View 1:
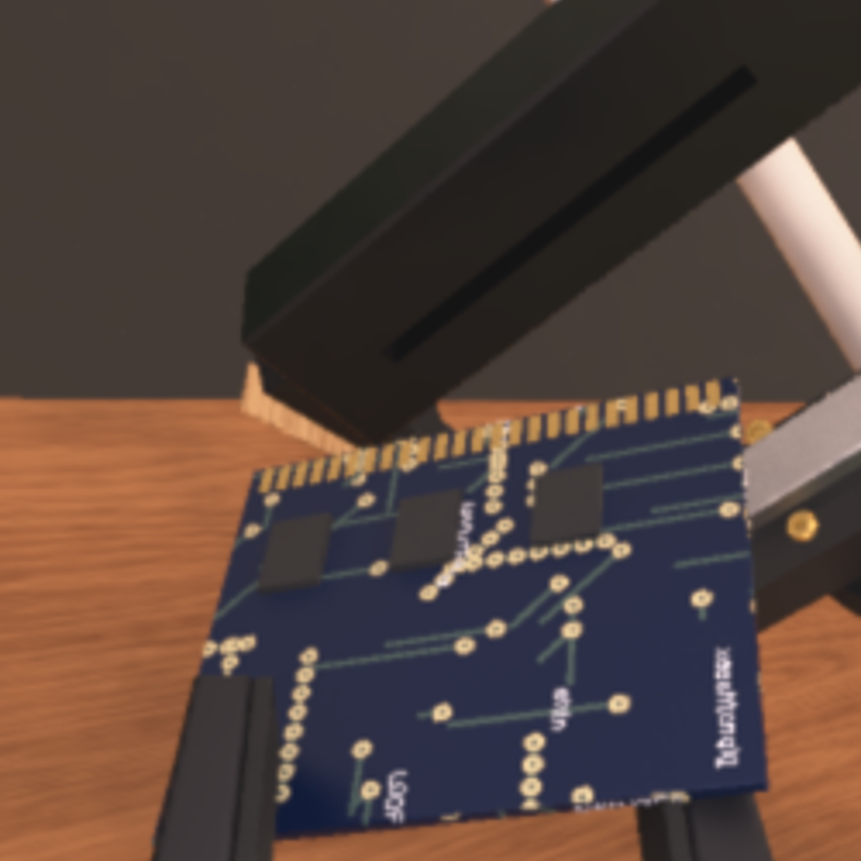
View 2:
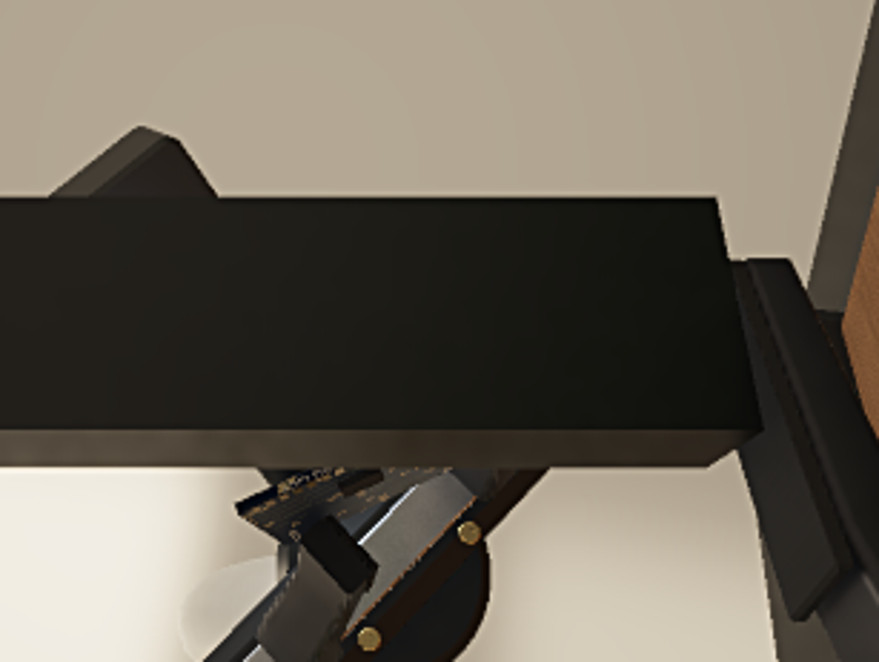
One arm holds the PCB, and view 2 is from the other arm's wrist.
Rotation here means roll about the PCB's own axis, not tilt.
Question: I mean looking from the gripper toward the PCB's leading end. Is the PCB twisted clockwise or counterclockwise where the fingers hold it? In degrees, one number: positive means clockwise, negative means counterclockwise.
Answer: -20.9

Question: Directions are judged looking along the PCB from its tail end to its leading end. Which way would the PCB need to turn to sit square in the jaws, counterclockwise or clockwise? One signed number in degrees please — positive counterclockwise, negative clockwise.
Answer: -20.9
